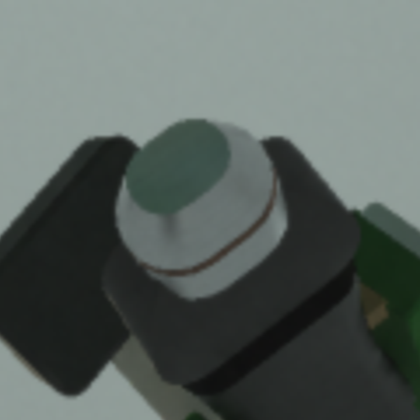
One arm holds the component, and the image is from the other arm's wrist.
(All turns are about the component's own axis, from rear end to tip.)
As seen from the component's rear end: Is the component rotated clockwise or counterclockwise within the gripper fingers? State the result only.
counterclockwise

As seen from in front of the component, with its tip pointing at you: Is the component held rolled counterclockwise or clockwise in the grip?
clockwise

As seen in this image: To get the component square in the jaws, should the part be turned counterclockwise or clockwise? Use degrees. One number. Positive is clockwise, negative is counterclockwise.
-15

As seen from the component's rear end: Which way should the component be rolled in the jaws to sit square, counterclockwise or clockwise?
clockwise
